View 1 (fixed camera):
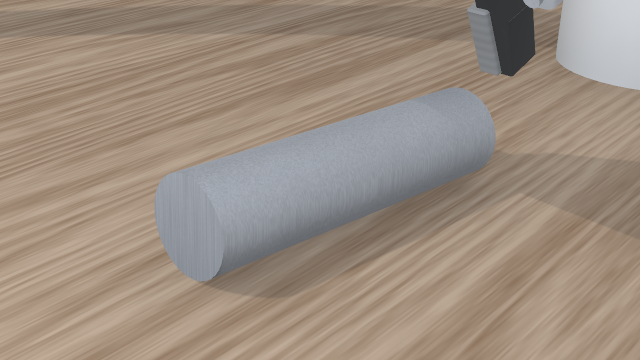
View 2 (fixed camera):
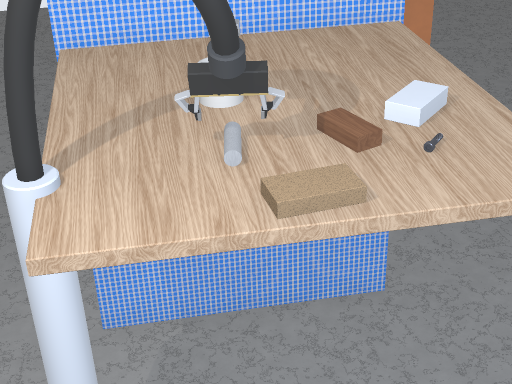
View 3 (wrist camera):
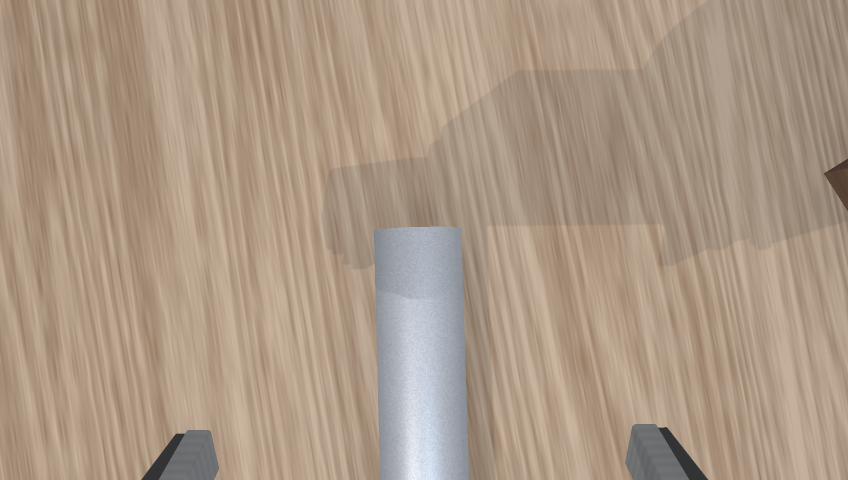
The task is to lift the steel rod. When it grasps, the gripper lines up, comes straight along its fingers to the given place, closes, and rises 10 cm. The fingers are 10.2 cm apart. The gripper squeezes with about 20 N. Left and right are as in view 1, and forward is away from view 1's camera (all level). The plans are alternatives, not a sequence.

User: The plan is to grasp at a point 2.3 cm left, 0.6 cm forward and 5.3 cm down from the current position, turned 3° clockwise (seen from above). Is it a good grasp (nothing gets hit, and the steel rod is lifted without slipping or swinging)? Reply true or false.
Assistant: true

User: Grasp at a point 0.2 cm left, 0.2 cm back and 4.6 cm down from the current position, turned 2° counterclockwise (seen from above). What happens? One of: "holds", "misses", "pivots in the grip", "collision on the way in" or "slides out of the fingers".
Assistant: holds

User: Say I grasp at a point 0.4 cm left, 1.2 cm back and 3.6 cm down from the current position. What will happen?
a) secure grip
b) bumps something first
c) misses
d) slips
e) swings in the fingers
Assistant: d

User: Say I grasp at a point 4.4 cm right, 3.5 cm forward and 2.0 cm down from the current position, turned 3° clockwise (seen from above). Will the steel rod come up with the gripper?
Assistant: No.

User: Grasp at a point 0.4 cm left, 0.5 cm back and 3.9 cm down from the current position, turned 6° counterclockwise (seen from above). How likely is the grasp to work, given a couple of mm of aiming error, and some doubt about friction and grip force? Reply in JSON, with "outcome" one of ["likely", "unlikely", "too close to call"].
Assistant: {"outcome": "too close to call"}

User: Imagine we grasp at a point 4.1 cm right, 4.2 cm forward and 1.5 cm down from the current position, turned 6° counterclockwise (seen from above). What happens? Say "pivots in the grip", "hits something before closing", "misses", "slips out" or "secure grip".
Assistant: misses

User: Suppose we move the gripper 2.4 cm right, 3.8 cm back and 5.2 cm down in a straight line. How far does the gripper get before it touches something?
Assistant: About 5.8 cm

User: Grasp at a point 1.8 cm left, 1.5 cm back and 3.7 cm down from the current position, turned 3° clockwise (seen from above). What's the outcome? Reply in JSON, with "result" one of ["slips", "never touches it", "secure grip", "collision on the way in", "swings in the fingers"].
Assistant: {"result": "slips"}

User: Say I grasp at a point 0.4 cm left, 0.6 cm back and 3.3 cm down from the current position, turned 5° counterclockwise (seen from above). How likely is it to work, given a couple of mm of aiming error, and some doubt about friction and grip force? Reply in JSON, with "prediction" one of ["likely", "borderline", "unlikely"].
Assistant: {"prediction": "unlikely"}

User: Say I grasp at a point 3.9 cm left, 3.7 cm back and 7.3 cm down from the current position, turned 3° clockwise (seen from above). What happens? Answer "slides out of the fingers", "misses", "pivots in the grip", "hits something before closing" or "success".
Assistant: hits something before closing
